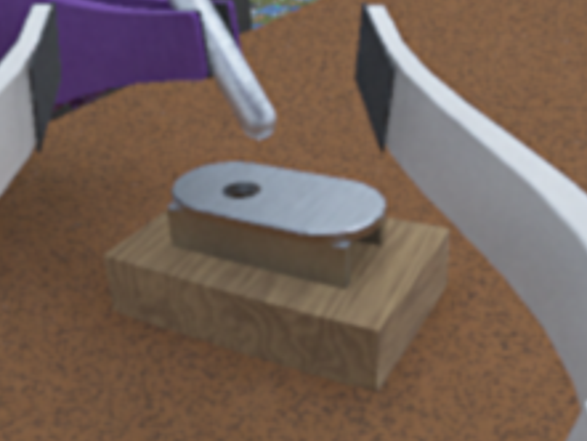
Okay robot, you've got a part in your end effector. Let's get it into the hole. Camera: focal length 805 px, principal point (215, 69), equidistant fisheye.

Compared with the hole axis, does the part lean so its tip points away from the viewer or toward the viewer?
toward
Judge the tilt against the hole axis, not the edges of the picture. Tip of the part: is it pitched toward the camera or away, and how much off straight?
Toward, 24°
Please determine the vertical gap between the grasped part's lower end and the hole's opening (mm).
19.6 mm
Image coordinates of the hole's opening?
(241, 190)
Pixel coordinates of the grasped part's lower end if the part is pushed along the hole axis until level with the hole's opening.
(272, 209)
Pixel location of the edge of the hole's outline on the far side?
(241, 181)
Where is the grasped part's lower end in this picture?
(267, 136)
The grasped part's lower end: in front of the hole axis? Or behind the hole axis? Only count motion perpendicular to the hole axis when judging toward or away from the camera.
in front
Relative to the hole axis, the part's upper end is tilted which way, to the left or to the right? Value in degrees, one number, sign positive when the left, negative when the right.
26
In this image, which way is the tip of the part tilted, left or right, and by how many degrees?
Right, 26 degrees
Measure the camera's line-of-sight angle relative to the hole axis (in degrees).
64°
